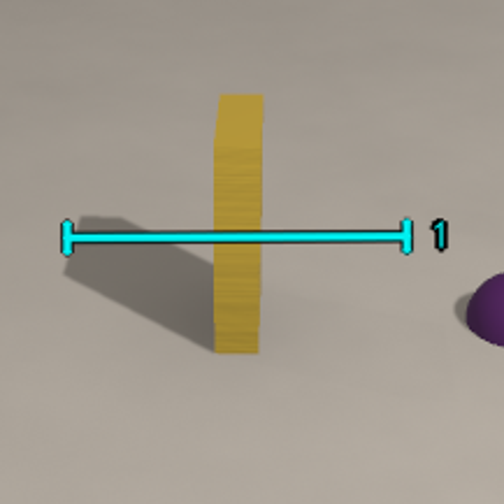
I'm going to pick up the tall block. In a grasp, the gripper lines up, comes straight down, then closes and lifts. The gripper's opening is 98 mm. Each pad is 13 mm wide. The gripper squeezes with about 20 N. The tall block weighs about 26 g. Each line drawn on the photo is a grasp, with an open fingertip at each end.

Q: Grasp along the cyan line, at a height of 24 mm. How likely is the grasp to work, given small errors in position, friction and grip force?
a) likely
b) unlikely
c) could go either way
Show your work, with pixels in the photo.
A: Open fingertips: (67, 237) and (407, 236)
Way in: clear.
The fingers overlap it by 39 mm from their tips.
Width at the pads: 12 mm
Once gripped, the pads press on it head-on.
Weight: about 26 g
Center of mass: (239, 223), 5 mm horizontally from the middle of where it's gripped
The pads can hold that.
Answer: a
